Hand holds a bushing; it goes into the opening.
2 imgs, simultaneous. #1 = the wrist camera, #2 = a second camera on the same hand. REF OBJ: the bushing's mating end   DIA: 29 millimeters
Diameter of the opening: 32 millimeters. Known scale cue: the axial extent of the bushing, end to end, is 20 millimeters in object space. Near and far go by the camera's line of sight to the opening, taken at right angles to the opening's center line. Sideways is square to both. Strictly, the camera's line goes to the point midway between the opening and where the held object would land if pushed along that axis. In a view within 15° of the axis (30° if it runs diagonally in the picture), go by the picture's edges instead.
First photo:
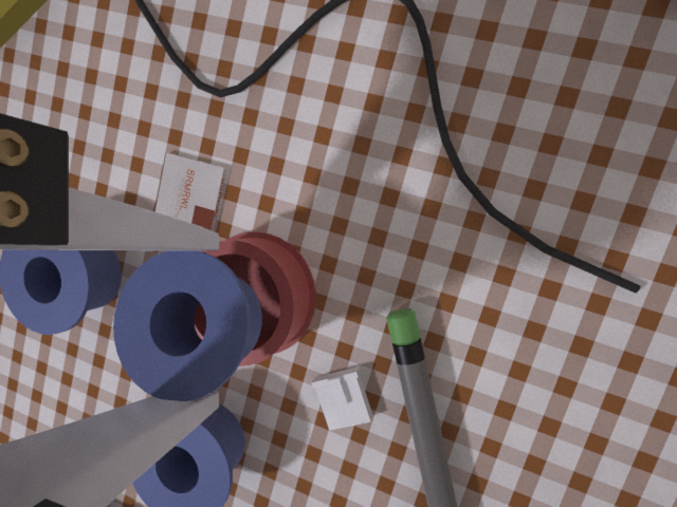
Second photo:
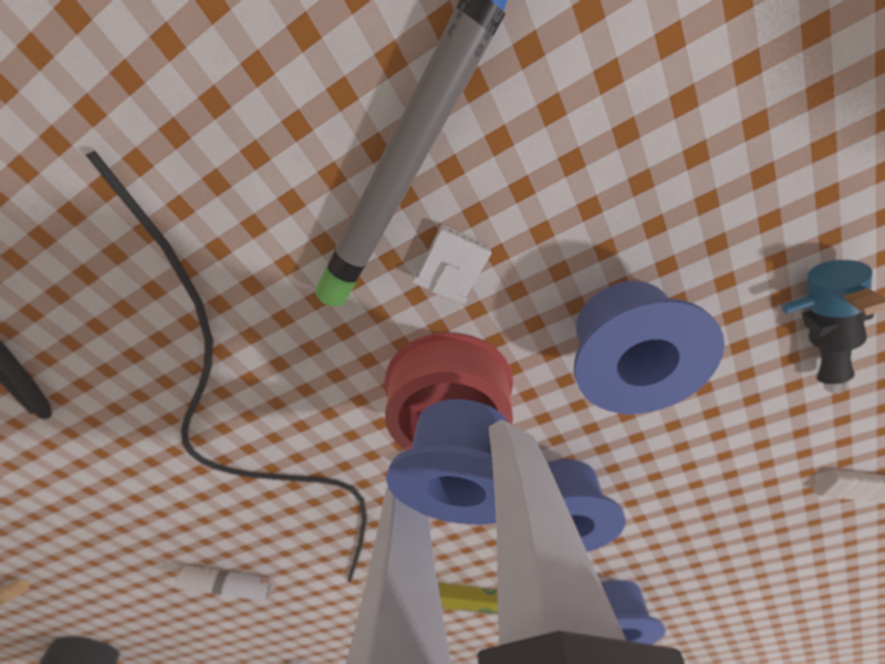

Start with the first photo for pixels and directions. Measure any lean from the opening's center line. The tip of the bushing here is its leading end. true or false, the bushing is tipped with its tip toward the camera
false

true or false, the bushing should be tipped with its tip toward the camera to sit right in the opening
true

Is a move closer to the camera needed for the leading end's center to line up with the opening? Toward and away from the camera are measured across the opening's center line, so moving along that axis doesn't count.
yes

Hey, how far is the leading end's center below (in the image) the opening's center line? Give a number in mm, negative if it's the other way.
2.5

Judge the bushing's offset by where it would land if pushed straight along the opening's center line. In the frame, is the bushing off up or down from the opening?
down
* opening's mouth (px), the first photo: (233, 304)
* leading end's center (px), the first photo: (218, 319)
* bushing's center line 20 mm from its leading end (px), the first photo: (178, 323)
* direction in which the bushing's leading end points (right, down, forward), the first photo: [0.22, 0.11, 0.97]
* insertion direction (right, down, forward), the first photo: [0.24, -0.09, 0.97]
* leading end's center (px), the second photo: (464, 429)
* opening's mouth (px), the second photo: (448, 420)
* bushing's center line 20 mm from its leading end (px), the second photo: (456, 490)
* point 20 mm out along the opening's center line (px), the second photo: (449, 473)
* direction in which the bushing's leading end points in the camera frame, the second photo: [0.15, -0.67, 0.72]
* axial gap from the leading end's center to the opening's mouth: 4.5 mm
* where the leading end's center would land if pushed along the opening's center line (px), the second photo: (463, 418)
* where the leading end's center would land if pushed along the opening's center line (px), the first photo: (225, 316)

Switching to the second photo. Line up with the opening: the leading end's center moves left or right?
left
